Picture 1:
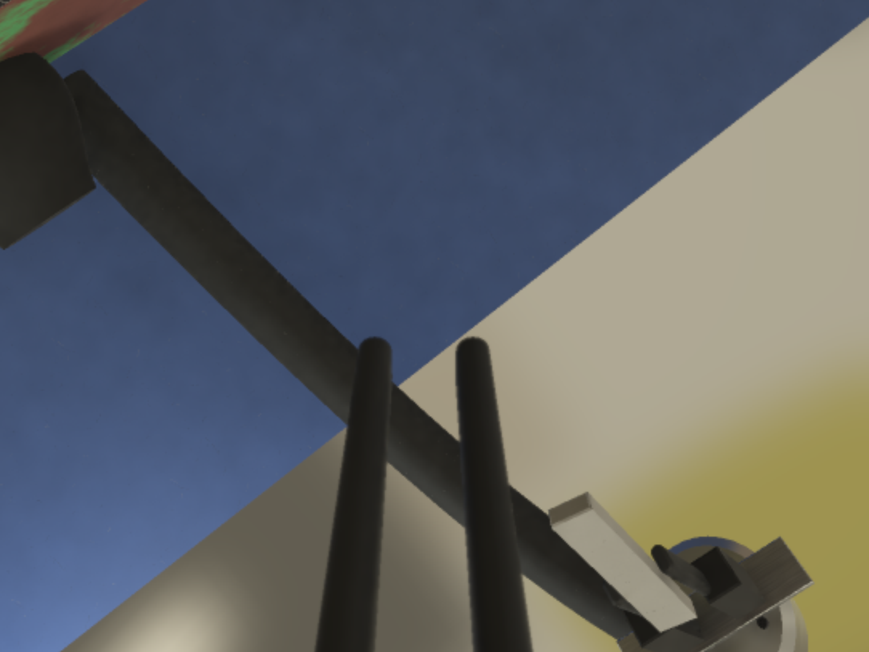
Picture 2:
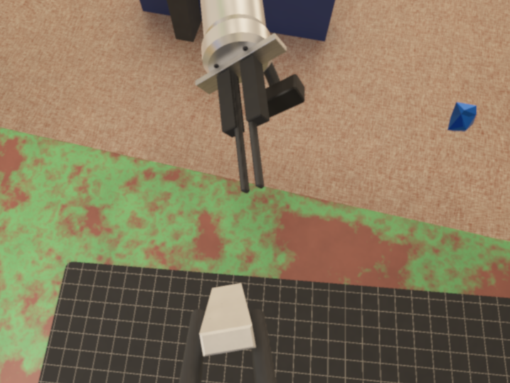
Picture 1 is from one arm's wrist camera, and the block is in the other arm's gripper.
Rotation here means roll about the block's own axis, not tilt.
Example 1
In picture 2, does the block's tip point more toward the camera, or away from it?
Away

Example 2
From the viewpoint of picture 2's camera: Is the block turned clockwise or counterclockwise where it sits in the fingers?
Counterclockwise

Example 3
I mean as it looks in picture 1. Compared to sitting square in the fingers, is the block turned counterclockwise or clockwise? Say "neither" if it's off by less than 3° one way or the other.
Clockwise
